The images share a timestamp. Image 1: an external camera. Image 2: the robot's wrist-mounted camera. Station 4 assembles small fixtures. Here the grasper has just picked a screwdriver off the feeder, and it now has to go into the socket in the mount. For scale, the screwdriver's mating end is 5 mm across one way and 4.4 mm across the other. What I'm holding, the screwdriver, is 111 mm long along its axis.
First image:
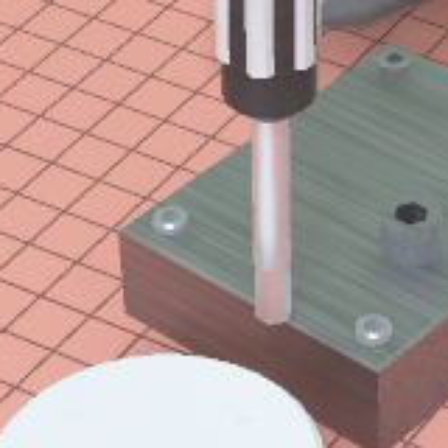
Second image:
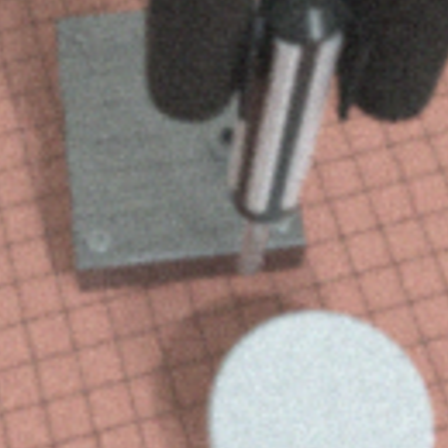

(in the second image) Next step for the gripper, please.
Twist the screwdriver 6° anticlockwise, as seen from its upper end. Shift the screwdriver 6.4 mm to the left and 29.1 mm further from the camera. Then push it straight in.
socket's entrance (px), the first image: (411, 213)
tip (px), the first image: (273, 314)
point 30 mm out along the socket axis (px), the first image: (409, 44)
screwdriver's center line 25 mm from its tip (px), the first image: (270, 174)
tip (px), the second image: (248, 265)
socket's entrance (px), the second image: (229, 137)
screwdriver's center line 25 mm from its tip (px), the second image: (257, 221)
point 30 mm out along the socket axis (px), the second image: (233, 73)
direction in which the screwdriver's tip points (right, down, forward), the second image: [0.00, 0.49, 0.87]
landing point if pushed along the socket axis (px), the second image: (248, 265)
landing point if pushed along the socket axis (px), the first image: (273, 316)

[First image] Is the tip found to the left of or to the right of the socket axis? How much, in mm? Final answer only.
20.0 mm left

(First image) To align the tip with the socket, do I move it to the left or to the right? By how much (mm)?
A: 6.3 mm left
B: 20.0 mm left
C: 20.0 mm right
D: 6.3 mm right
C
